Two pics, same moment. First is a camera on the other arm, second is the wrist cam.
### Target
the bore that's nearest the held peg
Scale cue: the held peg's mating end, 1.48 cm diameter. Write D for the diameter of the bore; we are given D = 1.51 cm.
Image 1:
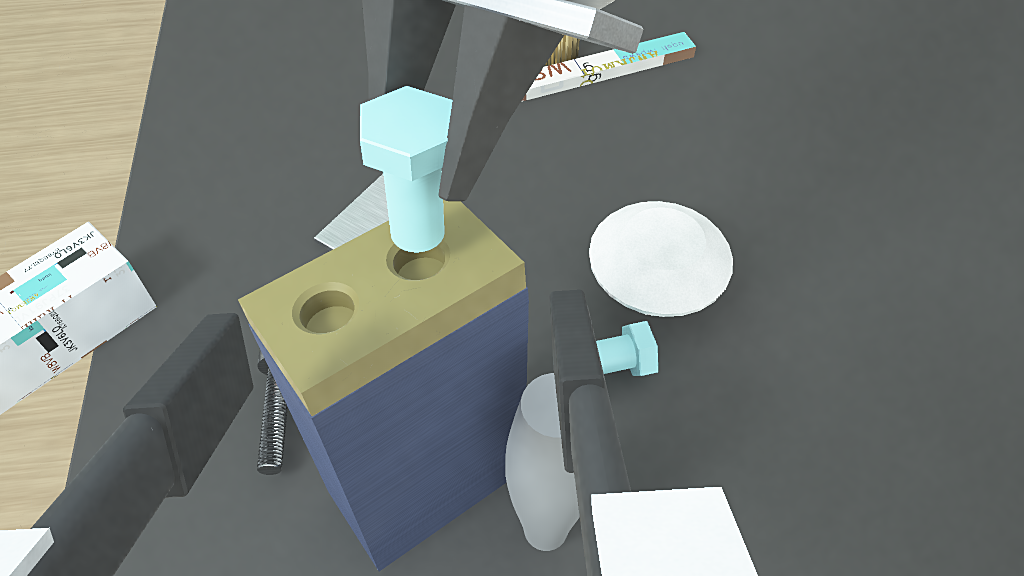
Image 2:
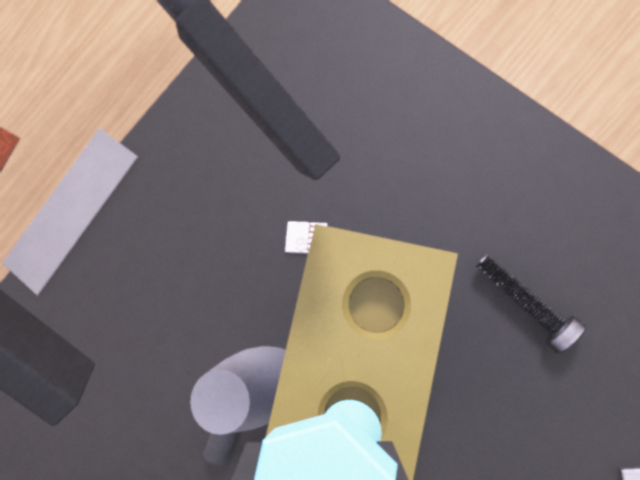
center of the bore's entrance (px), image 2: x=352, y=417
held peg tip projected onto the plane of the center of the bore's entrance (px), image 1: x=421, y=253

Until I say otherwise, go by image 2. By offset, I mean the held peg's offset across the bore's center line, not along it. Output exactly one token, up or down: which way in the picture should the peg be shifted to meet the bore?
up
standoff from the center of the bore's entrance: 7.8 mm
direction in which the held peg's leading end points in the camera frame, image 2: [0.20, 0.09, 0.98]

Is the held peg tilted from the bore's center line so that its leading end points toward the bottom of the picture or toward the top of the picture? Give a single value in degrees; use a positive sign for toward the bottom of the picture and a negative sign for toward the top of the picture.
-2.2

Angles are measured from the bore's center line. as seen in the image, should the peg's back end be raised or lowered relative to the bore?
it should be raised.
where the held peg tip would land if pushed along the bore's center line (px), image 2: x=352, y=423
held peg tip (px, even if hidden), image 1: x=417, y=234
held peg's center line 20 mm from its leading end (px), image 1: x=413, y=181
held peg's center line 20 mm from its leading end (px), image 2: x=338, y=458
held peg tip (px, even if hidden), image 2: x=351, y=430
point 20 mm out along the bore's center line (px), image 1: x=407, y=205
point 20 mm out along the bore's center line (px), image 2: x=348, y=437
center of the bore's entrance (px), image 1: x=418, y=256
